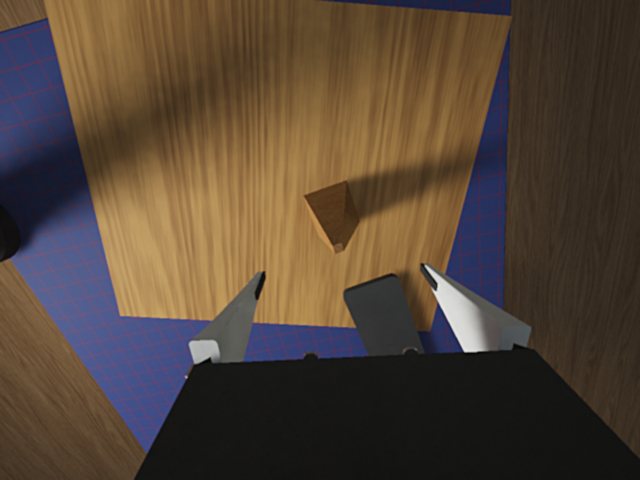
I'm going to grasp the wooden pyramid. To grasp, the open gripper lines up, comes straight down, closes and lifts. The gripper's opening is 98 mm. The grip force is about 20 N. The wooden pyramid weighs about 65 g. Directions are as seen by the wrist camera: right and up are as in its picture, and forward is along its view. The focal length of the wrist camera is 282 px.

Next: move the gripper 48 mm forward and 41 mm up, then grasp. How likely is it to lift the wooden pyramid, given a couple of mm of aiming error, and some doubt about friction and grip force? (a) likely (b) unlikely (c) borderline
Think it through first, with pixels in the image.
Open fingertips: (276, 216) and (398, 210)
Their height above the table: 88 mm
Way in: clear.
Between the pads: nothing. They close 9 mm to the side of it.
Answer: b
